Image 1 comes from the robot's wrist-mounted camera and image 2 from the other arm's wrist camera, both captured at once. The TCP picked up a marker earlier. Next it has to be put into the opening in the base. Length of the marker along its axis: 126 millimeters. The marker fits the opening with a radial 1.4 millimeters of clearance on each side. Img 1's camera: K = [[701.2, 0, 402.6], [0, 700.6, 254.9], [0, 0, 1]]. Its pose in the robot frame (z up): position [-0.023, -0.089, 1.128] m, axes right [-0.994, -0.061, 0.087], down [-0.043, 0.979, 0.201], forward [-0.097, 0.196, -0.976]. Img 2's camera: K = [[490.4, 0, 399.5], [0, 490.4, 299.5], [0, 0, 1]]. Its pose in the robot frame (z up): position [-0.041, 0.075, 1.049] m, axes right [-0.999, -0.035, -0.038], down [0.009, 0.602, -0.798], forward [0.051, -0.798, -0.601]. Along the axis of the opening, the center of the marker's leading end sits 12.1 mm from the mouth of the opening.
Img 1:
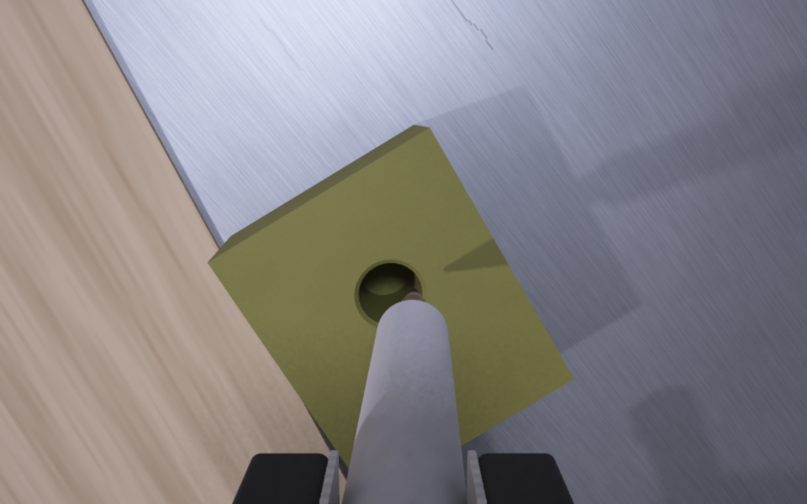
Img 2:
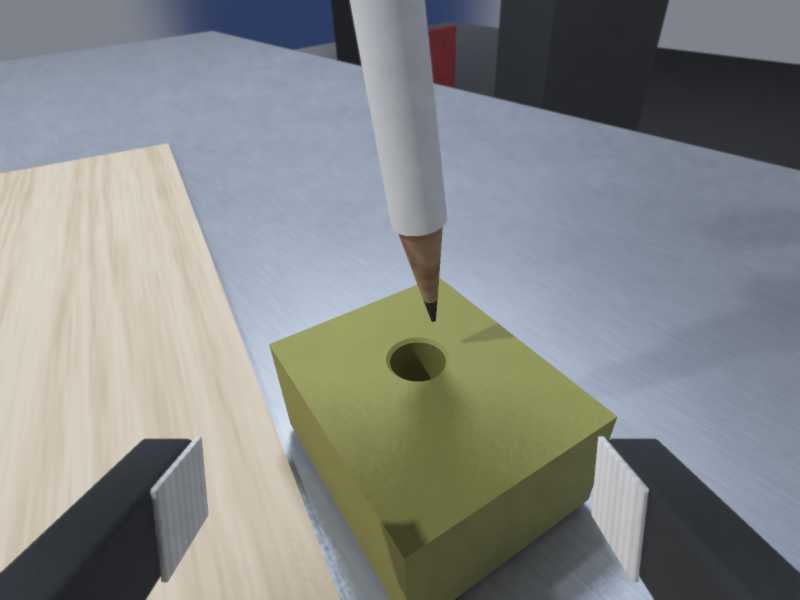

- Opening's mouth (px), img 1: [390, 295]
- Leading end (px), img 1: [414, 291]
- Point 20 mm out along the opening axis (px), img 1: [396, 315]
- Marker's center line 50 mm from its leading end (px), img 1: [411, 359]
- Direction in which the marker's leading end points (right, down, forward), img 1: [0.03, -0.21, 0.98]
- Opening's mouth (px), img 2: [417, 358]
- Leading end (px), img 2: [433, 320]
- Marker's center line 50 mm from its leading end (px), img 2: [411, 168]
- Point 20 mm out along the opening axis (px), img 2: [416, 309]
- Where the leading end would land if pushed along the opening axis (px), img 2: [433, 348]
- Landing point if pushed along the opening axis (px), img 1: [409, 280]

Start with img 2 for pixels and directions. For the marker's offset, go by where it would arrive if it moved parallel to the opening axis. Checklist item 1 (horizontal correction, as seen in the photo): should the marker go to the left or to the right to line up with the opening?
Left

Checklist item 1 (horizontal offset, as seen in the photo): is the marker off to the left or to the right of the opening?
Right

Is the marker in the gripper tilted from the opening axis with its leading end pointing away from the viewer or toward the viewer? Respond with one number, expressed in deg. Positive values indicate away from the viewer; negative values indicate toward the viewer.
1

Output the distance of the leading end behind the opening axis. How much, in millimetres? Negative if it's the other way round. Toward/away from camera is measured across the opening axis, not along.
4.4

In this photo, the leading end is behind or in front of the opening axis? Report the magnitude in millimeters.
Behind, 4.4 mm

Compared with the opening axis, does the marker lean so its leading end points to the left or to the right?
Right

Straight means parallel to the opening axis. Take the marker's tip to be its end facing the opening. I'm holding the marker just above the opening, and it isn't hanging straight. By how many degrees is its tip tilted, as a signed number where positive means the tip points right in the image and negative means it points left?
6°

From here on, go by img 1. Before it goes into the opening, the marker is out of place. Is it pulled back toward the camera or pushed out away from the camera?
Pulled back

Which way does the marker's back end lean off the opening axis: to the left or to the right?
Left

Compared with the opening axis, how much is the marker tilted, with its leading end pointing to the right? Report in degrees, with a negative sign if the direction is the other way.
6

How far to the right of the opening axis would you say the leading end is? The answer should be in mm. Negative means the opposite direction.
6.3

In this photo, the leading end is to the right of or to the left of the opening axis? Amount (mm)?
Right, 6.3 mm
